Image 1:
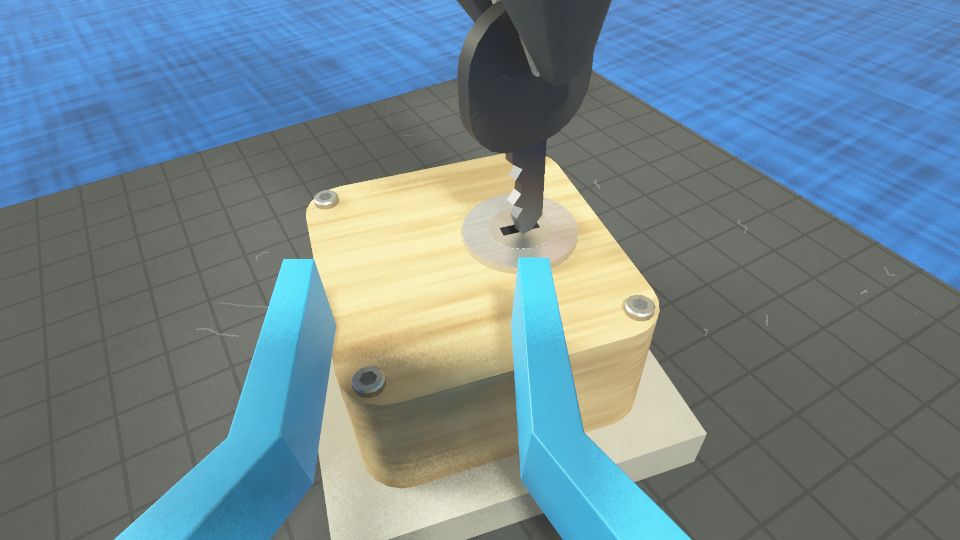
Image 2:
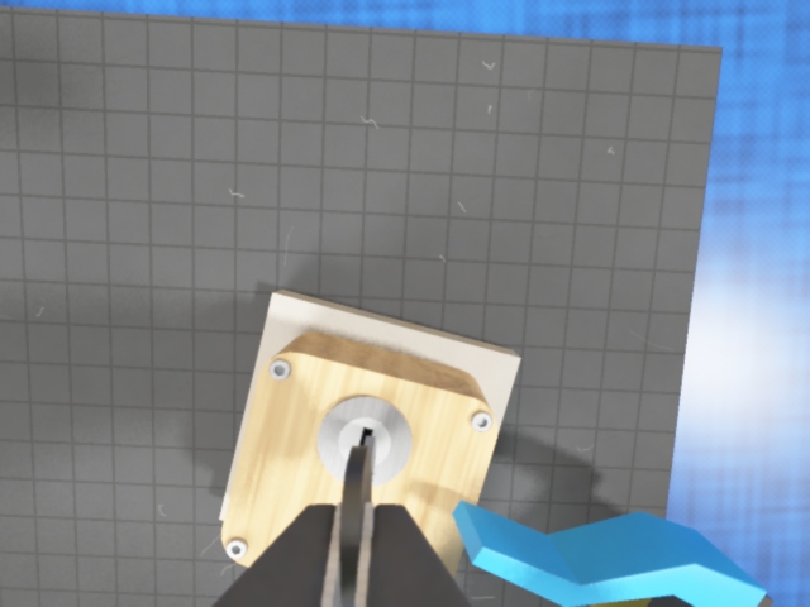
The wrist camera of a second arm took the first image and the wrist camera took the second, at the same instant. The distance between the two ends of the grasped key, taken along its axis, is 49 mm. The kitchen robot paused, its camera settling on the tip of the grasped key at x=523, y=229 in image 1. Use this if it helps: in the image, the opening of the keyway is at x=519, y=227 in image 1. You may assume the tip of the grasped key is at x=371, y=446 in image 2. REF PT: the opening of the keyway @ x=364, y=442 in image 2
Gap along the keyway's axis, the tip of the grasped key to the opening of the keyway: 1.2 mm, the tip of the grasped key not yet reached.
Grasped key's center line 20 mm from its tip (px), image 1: x=525, y=150
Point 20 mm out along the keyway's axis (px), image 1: x=522, y=150
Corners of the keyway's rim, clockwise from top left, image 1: x=499, y=228, x=535, y=219, x=540, y=227, x=503, y=236
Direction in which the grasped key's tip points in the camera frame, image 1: [0.03, 0.72, 0.70]
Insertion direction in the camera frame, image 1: [0.02, 0.72, 0.69]
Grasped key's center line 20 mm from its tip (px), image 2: x=365, y=483
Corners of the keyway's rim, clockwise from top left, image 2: x=363, y=426, x=373, y=429, x=365, y=458, x=355, y=456
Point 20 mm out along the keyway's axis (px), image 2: x=356, y=478
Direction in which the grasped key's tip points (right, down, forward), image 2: [-0.01, -0.13, 0.99]
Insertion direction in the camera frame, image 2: [-0.01, -0.12, 0.99]
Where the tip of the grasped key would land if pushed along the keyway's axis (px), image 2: x=372, y=444
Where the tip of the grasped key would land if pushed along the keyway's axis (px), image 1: x=523, y=233
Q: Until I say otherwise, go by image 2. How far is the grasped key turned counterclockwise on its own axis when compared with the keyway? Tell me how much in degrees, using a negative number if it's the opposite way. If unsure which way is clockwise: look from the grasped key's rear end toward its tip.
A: +15
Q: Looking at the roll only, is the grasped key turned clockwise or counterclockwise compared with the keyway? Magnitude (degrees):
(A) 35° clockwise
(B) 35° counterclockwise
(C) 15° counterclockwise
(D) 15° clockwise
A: C
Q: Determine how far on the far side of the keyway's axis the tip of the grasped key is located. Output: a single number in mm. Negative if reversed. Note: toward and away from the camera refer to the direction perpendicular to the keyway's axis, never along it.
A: +0.1
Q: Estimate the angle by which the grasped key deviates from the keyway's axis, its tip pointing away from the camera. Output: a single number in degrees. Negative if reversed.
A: 0
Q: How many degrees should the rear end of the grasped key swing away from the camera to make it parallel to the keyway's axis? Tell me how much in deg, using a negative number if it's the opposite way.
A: 0
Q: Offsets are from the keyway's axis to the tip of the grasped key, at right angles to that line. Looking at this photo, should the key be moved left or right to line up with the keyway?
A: It should be moved left.
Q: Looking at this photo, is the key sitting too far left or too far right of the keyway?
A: It's sitting too far right.
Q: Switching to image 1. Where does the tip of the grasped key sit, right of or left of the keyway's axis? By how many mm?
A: 0.8 mm right
